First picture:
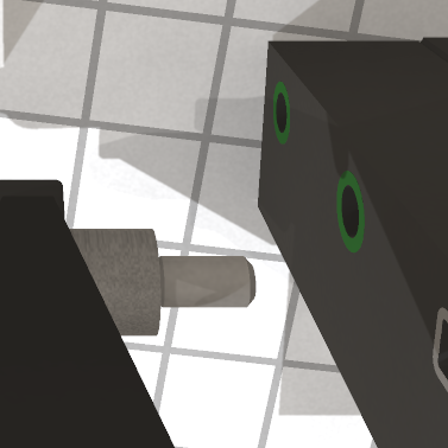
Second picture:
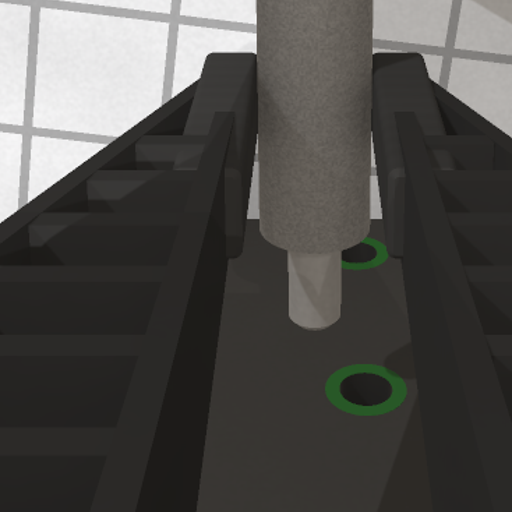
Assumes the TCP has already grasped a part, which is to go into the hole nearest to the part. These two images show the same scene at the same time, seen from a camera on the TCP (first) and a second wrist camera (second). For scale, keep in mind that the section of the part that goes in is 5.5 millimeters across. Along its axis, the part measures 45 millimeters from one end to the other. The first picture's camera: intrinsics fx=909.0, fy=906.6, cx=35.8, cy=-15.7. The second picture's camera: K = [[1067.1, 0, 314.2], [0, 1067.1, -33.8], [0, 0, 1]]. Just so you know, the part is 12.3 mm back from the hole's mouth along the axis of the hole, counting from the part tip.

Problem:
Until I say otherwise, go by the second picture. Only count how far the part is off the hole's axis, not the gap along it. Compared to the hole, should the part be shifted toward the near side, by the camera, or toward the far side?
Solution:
Toward the far side, 5.5 mm.
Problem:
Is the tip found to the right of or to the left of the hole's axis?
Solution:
Left
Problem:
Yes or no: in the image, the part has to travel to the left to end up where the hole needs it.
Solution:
No
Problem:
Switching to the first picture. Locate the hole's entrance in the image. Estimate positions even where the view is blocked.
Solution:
(350, 211)
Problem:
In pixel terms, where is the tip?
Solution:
(251, 281)
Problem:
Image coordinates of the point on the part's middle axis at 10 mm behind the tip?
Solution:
(162, 281)
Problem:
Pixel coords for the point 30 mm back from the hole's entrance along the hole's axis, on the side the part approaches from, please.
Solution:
(92, 211)
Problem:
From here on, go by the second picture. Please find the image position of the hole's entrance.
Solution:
(365, 389)
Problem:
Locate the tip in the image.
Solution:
(314, 319)
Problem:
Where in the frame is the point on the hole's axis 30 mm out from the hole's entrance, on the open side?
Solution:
(369, 144)
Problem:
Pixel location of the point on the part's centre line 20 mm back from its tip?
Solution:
(314, 145)
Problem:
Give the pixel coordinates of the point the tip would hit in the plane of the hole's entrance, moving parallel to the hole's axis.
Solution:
(314, 420)
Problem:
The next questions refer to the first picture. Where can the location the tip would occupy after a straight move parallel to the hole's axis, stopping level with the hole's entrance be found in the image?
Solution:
(361, 281)
